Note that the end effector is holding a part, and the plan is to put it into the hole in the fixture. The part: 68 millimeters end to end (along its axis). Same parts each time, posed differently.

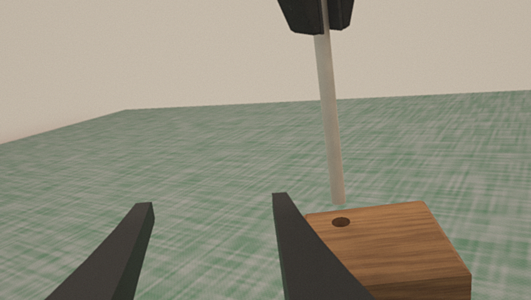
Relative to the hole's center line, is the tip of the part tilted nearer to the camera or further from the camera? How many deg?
0°
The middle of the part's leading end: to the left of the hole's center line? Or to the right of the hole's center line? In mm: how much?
0.0 mm
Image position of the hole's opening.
[340, 222]
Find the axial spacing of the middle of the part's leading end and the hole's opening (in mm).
8.4 mm

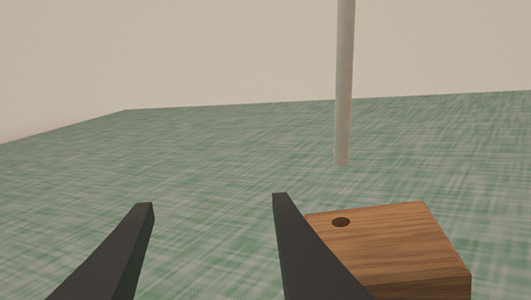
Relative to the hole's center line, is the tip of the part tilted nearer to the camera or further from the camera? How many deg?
further, 3°
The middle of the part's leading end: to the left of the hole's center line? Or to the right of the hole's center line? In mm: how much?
right, 2.1 mm
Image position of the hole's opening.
[340, 222]
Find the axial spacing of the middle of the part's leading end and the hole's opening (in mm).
24.9 mm

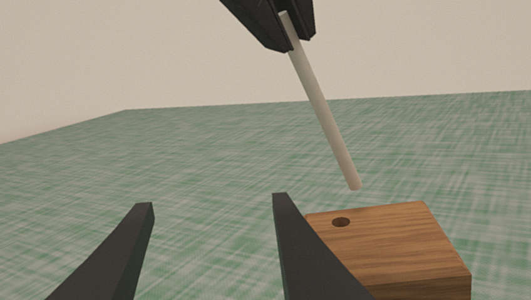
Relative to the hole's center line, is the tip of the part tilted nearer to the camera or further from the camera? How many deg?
further, 8°
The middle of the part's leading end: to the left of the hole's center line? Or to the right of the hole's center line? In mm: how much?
right, 6.5 mm
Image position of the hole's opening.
[340, 222]
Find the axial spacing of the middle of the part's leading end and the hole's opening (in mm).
8.5 mm

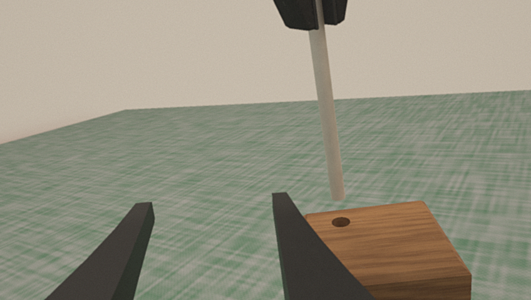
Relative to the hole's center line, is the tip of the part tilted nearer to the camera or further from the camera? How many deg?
further, 1°
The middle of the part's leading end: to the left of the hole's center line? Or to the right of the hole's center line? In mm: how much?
0.0 mm
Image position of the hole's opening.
[340, 222]
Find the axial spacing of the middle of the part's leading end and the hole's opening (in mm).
10.1 mm

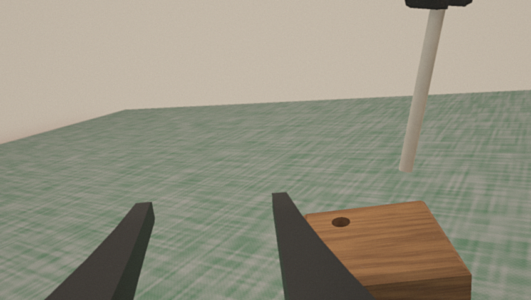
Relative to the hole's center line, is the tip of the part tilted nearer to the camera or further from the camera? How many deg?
nearer, 8°
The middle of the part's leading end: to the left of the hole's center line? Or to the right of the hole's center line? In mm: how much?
right, 24.0 mm
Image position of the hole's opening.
[340, 222]
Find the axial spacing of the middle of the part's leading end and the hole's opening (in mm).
9.7 mm

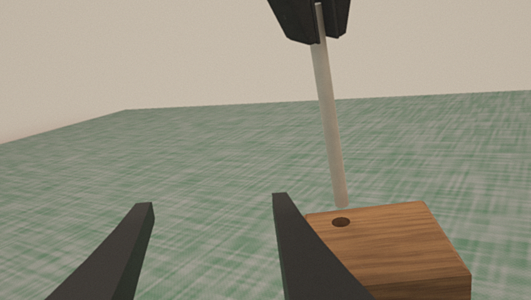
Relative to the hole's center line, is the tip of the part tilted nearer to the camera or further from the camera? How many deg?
further, 3°
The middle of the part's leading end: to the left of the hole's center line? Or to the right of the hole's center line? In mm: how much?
right, 1.0 mm
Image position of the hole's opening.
[340, 222]
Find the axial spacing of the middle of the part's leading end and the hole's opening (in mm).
7.0 mm

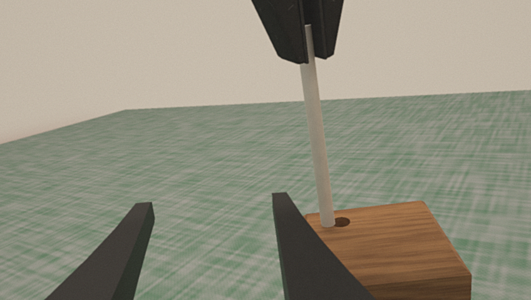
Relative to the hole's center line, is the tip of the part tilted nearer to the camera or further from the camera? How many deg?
nearer, 3°
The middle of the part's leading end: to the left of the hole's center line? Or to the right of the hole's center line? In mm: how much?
left, 4.5 mm
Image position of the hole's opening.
[340, 222]
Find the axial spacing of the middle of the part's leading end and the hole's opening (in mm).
1.0 mm

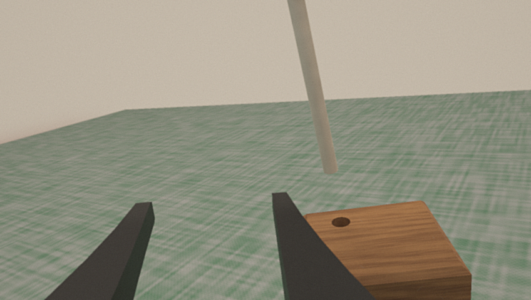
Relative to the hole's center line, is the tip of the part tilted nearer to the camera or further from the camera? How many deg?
further, 4°
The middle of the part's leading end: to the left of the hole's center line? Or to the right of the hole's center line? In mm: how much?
left, 1.6 mm
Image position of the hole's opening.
[340, 222]
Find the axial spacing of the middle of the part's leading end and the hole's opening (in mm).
20.4 mm
